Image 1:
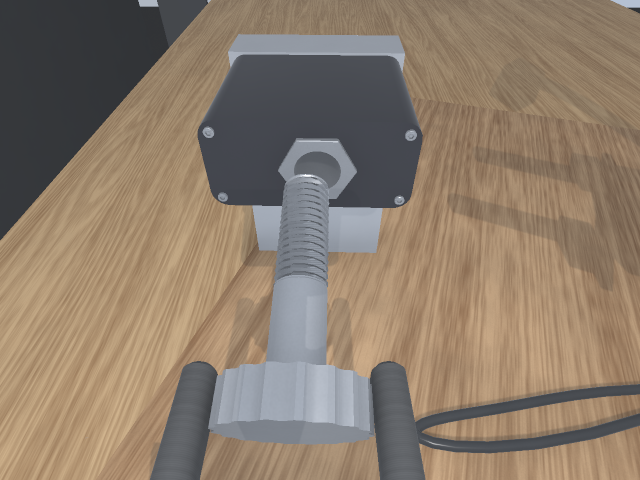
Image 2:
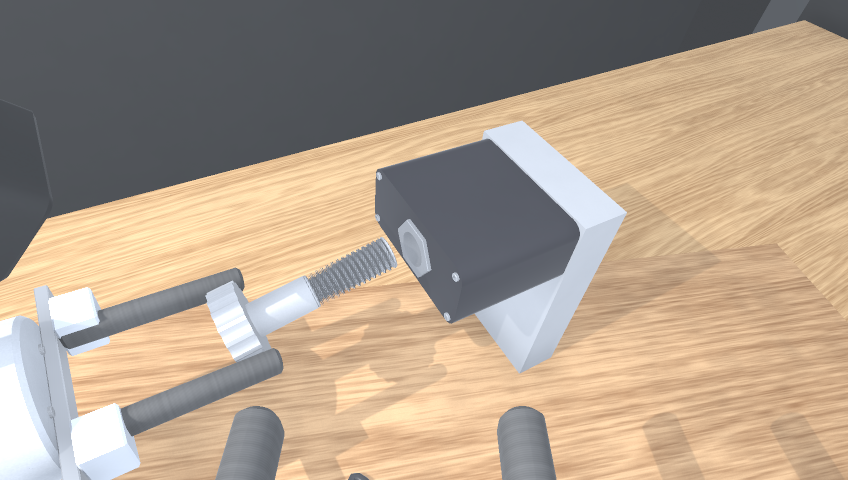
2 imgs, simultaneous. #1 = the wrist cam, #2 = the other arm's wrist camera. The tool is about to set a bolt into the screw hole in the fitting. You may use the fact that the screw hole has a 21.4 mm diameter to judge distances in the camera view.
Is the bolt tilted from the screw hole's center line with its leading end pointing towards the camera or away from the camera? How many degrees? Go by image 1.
12° towards
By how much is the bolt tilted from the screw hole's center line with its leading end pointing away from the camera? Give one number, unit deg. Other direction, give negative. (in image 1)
-12
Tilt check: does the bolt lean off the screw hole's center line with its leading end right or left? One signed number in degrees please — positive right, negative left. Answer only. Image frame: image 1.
-1
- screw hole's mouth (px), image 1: (317, 172)
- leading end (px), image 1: (306, 188)
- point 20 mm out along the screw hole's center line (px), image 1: (315, 199)
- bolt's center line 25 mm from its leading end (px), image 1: (303, 235)
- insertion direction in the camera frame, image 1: [0.03, -0.69, 0.72]
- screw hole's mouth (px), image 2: (412, 249)
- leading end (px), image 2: (389, 251)
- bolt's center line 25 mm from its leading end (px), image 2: (350, 271)
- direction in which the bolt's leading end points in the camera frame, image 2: [0.86, -0.44, 0.24]
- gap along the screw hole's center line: 12 mm
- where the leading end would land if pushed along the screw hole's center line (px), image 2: (408, 244)
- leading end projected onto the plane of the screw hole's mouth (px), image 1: (308, 172)
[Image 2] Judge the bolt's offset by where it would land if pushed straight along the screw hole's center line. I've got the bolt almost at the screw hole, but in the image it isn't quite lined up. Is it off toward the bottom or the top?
top
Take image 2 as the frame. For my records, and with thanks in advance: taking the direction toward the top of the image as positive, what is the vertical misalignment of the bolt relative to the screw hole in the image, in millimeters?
+3 mm
